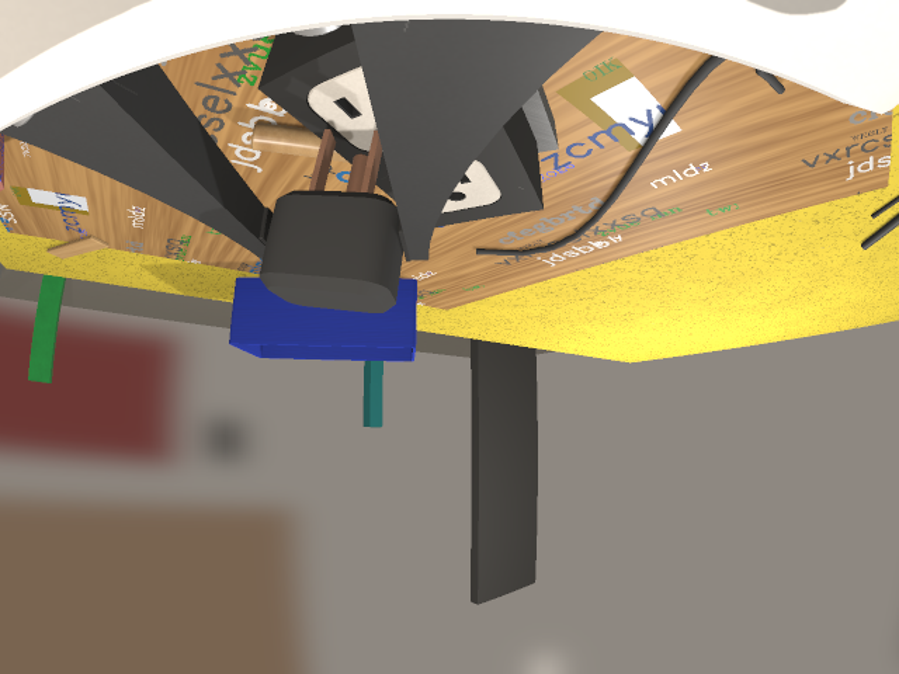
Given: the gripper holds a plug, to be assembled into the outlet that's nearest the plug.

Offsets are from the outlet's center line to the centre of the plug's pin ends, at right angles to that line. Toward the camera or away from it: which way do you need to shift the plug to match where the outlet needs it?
Toward
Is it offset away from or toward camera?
Away
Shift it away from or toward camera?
Toward
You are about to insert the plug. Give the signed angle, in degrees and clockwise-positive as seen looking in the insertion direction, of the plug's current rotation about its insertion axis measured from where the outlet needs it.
+23°
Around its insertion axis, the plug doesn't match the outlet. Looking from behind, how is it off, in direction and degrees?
Clockwise by 23°
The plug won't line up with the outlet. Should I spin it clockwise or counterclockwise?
Spin it 23° counterclockwise.
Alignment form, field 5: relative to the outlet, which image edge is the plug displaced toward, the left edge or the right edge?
Left edge
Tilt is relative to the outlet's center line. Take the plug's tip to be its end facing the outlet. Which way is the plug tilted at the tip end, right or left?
Right
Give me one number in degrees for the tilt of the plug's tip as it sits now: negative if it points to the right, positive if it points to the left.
-6°
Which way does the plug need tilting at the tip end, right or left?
Left
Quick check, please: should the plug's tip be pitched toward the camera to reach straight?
No
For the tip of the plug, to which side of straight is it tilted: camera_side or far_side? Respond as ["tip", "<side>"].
["tip", "camera_side"]
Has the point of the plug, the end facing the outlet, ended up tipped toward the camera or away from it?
Toward the camera
